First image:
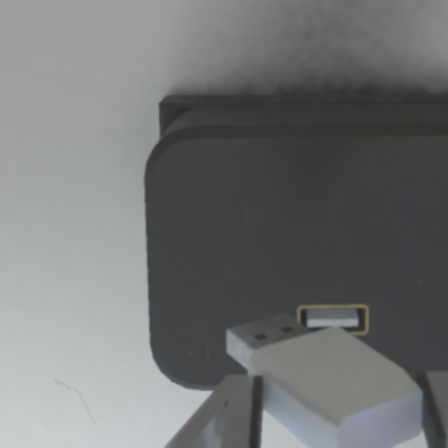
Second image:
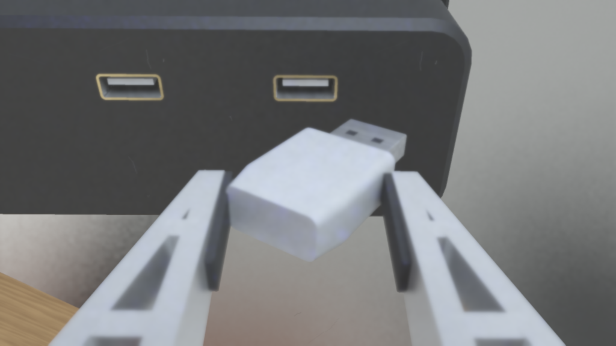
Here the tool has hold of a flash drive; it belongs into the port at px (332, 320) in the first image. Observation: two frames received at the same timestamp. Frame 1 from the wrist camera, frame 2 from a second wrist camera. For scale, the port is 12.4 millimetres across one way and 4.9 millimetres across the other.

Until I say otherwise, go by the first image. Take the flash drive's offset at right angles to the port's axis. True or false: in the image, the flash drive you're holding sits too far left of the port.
True
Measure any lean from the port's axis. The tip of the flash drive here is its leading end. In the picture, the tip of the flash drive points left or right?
left
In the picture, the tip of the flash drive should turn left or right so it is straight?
right
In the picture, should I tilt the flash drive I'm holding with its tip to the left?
No
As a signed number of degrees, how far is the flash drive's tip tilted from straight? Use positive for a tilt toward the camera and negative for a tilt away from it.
+7°
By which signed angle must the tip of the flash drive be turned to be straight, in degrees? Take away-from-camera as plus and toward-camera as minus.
+7°
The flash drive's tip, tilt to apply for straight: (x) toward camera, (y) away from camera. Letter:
y
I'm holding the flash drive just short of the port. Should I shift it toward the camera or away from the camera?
I should shift it away from the camera.
